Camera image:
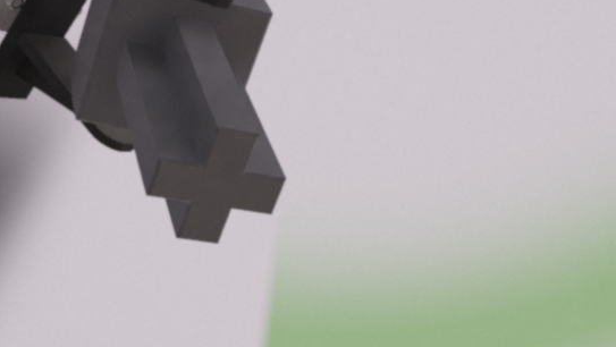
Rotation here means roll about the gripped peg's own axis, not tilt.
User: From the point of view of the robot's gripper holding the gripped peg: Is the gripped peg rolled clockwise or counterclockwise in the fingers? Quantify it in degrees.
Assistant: Clockwise, 13°
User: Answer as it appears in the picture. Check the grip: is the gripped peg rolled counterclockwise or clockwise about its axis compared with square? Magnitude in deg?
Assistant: Counterclockwise, 13°
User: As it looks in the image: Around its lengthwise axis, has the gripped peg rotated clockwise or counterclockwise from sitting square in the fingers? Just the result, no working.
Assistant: Counterclockwise
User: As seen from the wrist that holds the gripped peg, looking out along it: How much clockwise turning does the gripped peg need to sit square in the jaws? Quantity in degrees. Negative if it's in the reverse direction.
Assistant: -13
